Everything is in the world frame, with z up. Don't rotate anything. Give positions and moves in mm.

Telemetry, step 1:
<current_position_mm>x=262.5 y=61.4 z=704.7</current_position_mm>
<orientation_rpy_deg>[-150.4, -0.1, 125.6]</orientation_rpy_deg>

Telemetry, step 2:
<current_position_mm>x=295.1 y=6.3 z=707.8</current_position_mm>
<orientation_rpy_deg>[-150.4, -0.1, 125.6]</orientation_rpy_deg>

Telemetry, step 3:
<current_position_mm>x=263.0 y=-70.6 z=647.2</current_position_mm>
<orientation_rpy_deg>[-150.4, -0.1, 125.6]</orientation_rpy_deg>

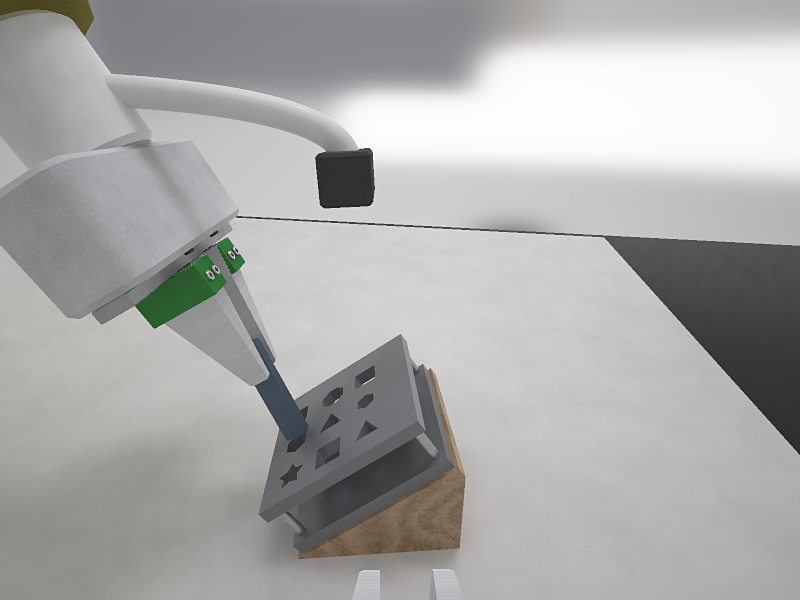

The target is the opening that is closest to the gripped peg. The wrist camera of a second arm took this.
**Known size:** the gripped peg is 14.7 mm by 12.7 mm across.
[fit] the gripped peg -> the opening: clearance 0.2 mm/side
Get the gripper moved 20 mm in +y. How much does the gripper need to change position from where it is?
x=0.0 y=20.0 z=0.0
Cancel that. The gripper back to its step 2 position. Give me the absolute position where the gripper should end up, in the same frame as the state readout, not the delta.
x=295.1 y=6.3 z=707.8
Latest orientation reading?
[-150.4, -0.1, 125.6]
